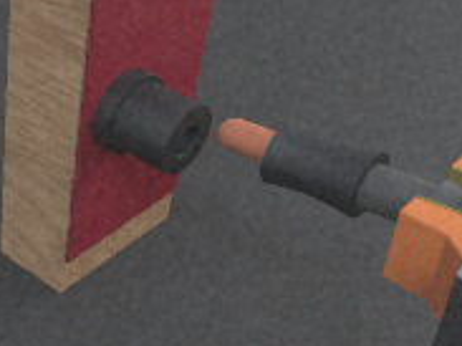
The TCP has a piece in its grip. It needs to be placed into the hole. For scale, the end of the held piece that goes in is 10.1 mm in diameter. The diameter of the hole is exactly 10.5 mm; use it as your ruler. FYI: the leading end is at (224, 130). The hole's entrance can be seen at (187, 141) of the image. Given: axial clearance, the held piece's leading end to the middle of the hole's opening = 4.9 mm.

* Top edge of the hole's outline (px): (195, 126)
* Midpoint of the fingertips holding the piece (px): (424, 214)
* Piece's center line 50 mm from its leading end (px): (388, 193)
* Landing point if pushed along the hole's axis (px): (211, 124)
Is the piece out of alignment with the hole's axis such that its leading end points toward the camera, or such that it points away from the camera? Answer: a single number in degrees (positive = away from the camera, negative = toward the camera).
+2.9
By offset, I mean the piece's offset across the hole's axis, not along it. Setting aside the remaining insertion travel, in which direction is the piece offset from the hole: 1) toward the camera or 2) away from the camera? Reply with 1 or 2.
2
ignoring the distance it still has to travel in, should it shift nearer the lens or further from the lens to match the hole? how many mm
nearer the lens, 9.2 mm
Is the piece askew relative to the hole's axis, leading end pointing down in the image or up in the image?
Down
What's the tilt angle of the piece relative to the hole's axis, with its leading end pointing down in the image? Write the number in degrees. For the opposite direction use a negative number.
+4.1
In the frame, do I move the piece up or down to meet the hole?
down
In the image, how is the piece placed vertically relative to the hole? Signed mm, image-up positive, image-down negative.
+7.8 mm
